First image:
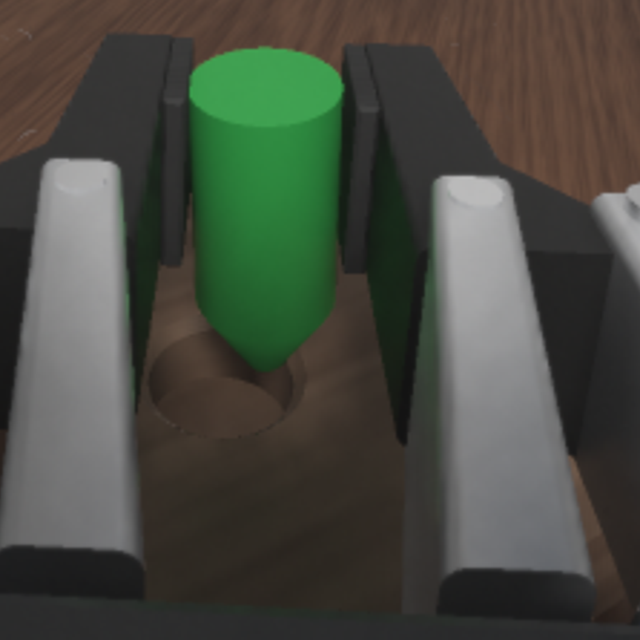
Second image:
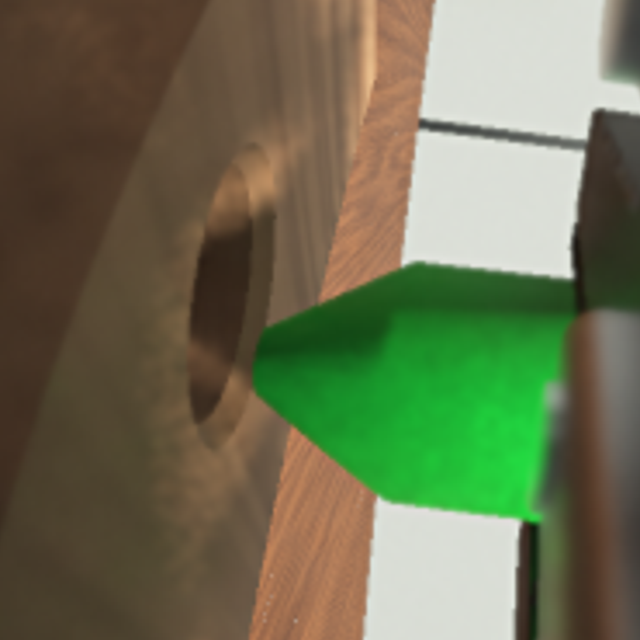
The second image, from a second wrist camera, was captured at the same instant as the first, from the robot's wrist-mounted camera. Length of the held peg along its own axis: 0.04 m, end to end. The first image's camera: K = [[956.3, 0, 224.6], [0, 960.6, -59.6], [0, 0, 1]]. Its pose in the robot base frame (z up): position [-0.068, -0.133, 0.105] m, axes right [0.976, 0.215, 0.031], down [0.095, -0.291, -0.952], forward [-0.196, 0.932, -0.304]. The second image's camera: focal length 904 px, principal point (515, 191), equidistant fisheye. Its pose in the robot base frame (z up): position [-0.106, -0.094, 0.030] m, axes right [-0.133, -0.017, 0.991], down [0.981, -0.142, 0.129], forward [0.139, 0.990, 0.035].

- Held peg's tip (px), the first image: (265, 355)
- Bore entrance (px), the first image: (221, 370)
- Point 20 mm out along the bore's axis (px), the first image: (226, 238)
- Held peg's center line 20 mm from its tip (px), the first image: (265, 229)
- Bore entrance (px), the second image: (237, 297)
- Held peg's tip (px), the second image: (263, 362)
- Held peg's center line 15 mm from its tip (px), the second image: (460, 389)
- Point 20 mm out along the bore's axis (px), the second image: (512, 335)
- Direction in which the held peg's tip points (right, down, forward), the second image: [-0.99, -0.11, 0.04]
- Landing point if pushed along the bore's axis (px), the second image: (240, 358)
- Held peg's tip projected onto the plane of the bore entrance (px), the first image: (264, 367)

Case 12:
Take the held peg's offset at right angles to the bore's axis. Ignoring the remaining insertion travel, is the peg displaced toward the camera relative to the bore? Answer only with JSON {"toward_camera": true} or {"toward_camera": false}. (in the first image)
{"toward_camera": false}

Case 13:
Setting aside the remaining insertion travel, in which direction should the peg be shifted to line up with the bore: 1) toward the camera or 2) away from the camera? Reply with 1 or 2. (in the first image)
1

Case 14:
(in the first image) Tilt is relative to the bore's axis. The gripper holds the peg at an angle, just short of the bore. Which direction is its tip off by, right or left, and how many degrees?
Right, 3 degrees

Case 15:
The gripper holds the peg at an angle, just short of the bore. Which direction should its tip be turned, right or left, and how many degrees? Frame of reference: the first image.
Left, 3 degrees

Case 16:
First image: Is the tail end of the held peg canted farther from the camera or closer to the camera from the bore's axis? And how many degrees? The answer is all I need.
4° closer
